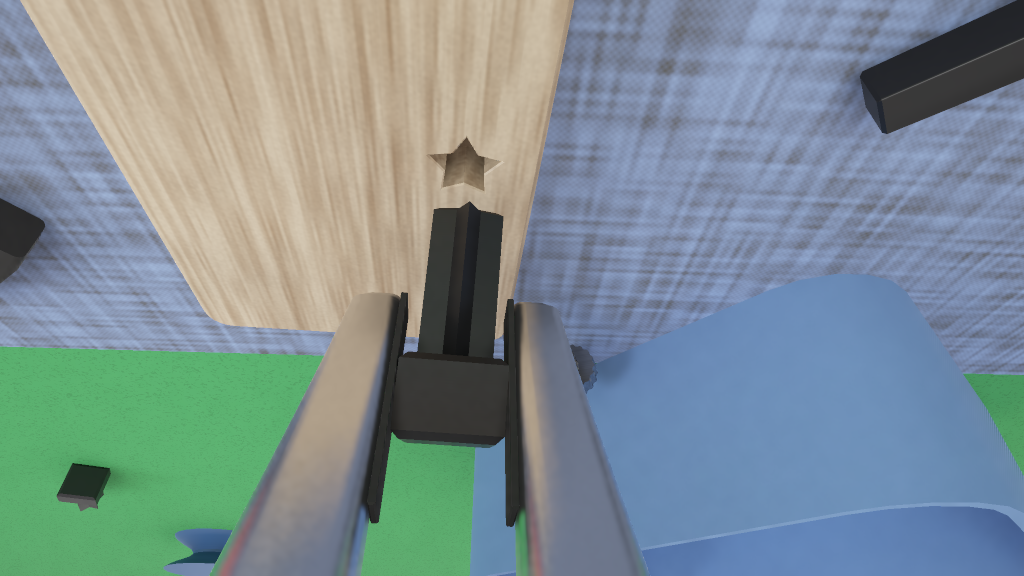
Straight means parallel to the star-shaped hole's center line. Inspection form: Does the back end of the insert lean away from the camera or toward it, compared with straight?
The back end leans 19° away from the camera.
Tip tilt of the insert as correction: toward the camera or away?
As correction, the tip should be tilted 19° away from the camera.
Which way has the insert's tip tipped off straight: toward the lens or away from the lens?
Toward the lens, by 19°.
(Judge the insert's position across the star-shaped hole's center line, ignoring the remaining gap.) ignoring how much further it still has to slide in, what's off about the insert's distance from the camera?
it's too far
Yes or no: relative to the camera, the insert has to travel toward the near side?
Yes
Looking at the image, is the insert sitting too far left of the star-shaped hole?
No
